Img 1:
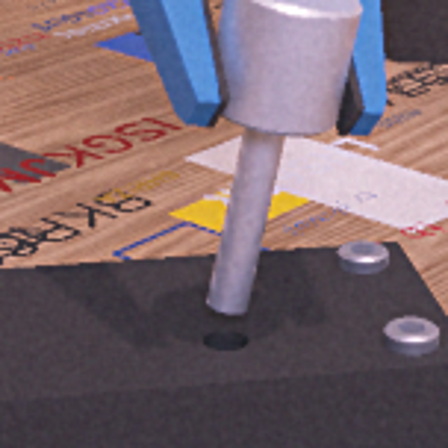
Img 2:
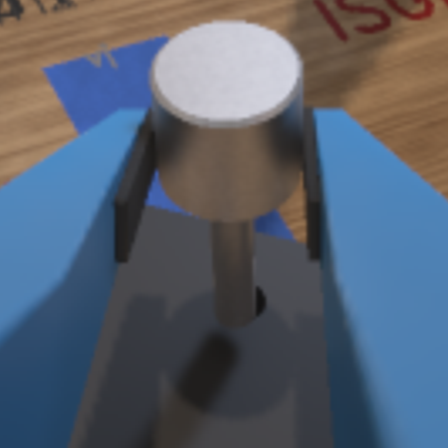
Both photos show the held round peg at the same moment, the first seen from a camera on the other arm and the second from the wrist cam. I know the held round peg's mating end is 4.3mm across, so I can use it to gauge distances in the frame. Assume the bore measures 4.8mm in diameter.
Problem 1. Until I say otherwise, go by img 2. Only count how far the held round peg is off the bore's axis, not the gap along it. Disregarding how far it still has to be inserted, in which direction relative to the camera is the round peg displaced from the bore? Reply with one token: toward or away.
toward
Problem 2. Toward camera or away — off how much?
3.4 mm toward the camera.
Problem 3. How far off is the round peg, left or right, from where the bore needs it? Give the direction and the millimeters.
0.6 mm left
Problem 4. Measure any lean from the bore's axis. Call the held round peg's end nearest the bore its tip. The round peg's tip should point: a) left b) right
a
